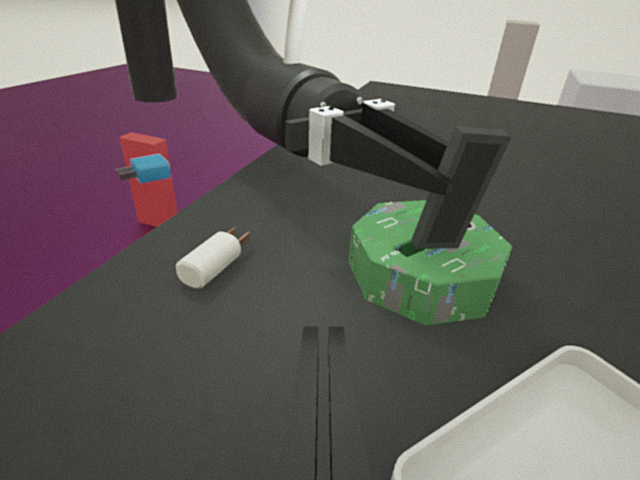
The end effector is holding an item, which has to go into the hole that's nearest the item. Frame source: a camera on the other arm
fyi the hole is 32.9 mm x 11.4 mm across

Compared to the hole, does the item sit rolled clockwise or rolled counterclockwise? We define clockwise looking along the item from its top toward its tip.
clockwise
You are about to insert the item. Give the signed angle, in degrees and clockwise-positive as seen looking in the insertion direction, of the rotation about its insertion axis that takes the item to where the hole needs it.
-21°
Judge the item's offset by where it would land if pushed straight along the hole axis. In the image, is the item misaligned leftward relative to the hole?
No
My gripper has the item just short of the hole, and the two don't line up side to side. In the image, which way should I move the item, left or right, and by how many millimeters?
Left, 9.9 mm
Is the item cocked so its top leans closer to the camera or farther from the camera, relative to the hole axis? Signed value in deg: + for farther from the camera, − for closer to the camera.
-1
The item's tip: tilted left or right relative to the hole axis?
left
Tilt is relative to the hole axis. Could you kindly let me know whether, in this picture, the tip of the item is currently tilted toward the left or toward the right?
The tip is tilted toward the left.
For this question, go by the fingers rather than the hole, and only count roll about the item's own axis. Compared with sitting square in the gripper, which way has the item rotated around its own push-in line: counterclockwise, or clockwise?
It has rotated clockwise, by 21 degrees.
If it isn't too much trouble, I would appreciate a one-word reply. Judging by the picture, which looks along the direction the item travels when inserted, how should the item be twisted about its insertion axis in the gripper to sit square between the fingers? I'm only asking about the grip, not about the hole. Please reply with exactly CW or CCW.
CCW
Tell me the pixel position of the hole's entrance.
[418, 244]
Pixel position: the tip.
[434, 244]
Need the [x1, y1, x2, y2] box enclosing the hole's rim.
[394, 233, 442, 256]
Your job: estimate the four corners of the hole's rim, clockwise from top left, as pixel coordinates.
[394, 247], [429, 233], [442, 241], [406, 256]
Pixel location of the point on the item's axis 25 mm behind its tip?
[448, 212]
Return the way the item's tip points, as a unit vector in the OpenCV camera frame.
[-0.18, 0.79, 0.59]
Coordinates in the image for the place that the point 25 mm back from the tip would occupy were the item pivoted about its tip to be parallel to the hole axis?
[442, 210]
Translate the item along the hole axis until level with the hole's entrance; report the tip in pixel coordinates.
[433, 247]
